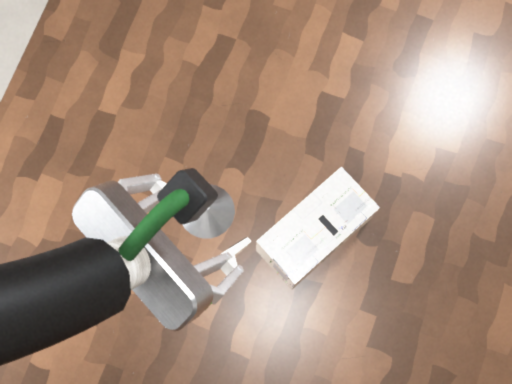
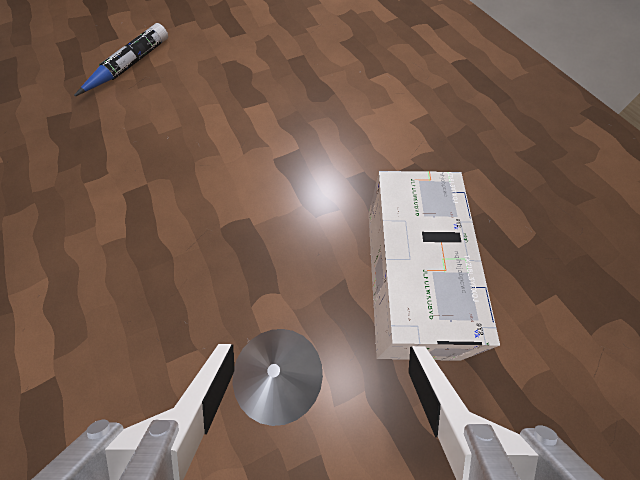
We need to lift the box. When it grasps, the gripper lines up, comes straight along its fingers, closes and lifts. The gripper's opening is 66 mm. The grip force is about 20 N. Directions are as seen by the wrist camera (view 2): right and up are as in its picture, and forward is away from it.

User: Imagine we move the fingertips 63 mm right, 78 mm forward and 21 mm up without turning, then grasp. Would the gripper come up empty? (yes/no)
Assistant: no

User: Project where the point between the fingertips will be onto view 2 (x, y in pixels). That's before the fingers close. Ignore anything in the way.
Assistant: (424, 277)

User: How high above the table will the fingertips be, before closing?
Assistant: 38 mm
